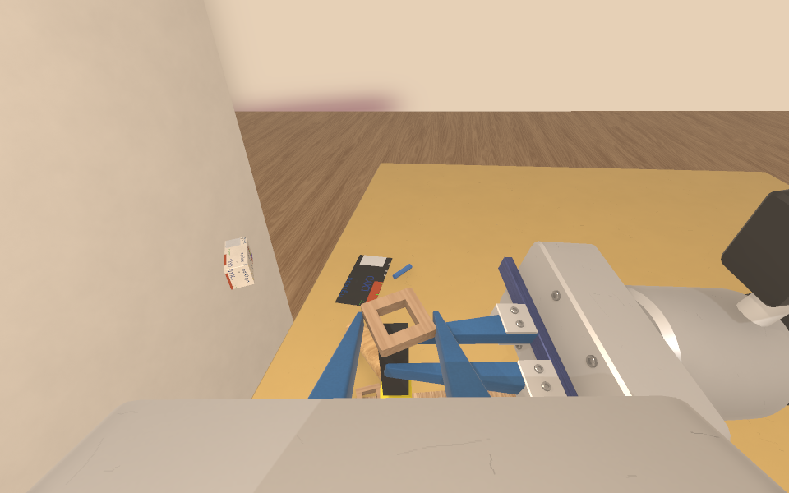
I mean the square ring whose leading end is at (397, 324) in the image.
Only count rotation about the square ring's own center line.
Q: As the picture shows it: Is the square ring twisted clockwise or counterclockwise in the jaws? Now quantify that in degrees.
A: 23.6 degrees counterclockwise

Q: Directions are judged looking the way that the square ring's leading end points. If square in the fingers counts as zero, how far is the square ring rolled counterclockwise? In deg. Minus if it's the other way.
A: 23.6

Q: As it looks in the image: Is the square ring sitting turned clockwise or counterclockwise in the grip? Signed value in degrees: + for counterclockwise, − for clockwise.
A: 23.6

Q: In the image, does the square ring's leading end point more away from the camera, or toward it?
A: Away

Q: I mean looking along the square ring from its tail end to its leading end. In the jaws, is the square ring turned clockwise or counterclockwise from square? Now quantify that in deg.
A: 23.6 degrees counterclockwise
